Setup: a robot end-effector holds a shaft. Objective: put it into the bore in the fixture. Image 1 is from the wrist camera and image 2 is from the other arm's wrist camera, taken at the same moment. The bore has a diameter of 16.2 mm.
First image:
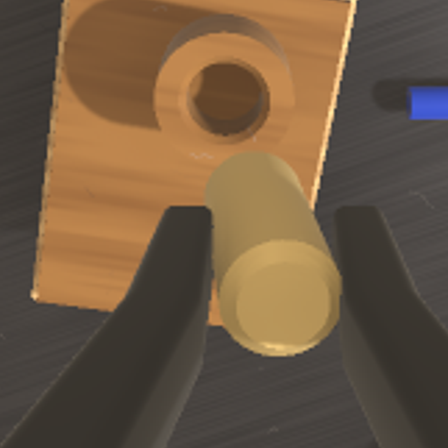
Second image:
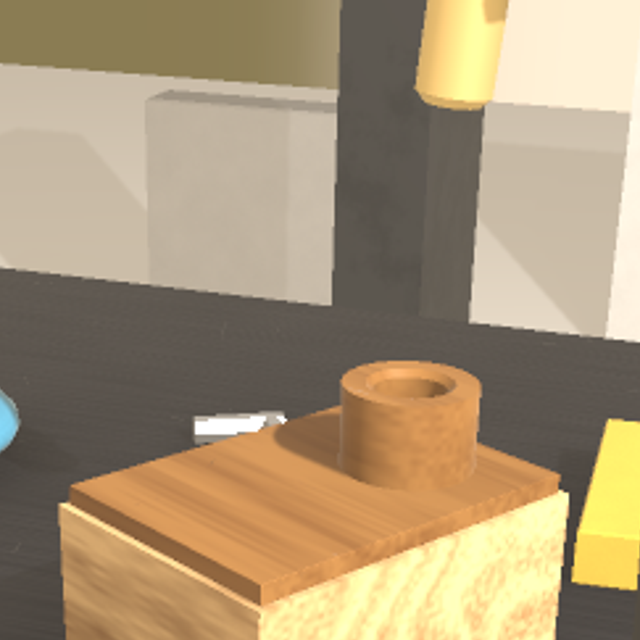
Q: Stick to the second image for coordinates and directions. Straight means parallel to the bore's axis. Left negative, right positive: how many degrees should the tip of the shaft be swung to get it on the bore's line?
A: 5.4°

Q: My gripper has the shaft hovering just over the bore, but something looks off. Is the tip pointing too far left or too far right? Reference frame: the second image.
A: Too far left.

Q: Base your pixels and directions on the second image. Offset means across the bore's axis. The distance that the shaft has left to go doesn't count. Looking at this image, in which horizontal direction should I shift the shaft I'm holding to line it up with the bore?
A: To the left.

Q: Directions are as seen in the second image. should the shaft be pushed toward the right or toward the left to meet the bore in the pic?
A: toward the left

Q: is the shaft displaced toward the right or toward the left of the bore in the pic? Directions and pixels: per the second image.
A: toward the right

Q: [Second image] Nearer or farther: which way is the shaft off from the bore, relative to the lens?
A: Nearer
